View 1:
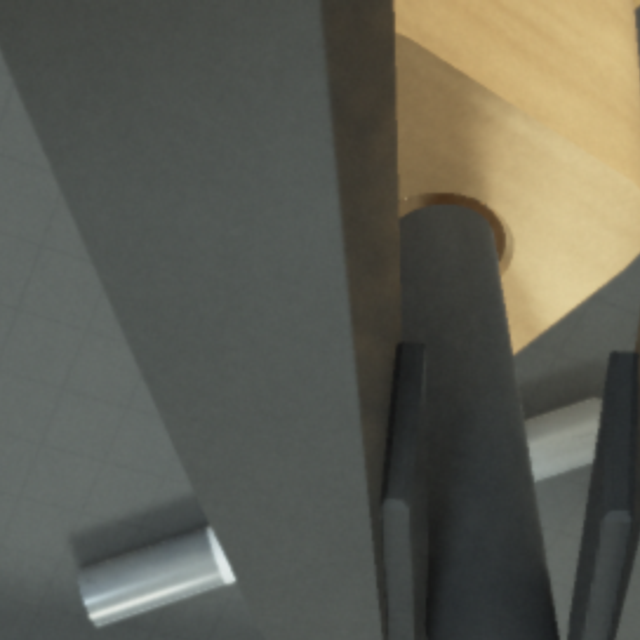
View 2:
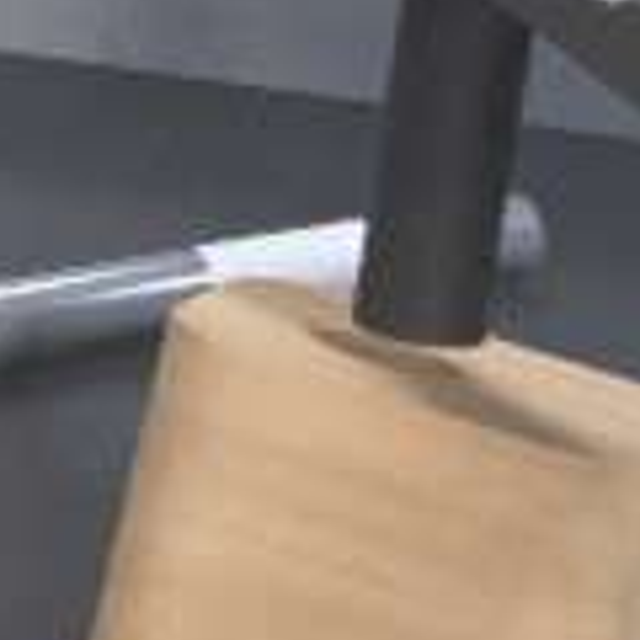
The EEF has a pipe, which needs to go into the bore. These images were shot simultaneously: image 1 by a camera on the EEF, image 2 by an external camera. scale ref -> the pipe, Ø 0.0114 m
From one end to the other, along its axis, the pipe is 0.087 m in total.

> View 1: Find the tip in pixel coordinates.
(436, 248)

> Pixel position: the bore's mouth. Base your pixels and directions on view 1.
(435, 251)

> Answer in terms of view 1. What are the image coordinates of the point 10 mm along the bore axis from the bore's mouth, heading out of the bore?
(437, 333)

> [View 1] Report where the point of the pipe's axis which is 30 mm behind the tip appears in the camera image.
(474, 511)

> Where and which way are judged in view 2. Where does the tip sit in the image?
(417, 329)

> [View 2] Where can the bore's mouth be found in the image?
(391, 348)

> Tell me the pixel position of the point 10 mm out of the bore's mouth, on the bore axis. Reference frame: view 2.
(418, 237)

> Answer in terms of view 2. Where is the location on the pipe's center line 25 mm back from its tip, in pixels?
(462, 44)

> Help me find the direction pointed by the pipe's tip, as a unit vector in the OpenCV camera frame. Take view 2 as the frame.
[-0.12, 0.98, 0.14]

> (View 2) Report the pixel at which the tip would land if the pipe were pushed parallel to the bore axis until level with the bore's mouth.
(409, 361)

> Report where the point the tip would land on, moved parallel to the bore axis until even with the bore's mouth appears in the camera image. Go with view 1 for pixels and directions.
(435, 224)

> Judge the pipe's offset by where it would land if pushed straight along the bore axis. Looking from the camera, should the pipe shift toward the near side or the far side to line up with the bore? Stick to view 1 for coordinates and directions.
Far side

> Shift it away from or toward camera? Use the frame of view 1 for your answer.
Away

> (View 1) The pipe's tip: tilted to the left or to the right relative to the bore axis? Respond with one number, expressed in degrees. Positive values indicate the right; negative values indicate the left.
-5.4
